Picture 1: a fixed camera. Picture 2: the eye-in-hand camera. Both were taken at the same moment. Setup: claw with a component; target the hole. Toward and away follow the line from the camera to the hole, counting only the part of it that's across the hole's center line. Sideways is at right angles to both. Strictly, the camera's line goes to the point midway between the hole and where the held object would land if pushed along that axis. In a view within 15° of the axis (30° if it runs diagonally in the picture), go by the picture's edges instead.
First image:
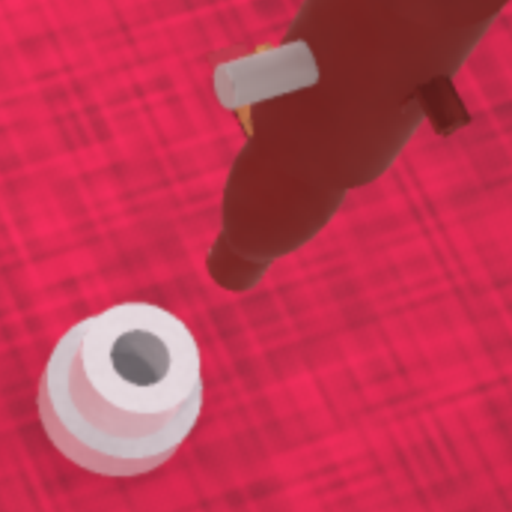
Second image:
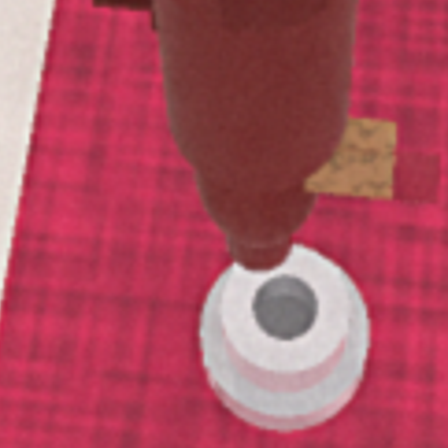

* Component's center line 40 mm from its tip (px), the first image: (386, 26)

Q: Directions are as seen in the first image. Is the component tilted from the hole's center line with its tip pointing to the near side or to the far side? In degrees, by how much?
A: 0 degrees
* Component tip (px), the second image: (259, 241)
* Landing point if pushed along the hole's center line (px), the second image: (260, 329)
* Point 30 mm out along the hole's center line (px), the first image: (223, 218)
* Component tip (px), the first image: (234, 265)

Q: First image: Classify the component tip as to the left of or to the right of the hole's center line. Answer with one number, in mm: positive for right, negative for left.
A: 2.9
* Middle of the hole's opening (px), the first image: (140, 357)
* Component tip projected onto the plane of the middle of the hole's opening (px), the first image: (169, 368)
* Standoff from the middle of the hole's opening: 23.0 mm
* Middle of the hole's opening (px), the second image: (285, 307)
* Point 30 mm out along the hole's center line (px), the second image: (288, 183)

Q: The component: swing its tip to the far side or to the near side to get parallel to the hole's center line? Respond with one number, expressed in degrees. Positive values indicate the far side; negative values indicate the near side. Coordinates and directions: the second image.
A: 0
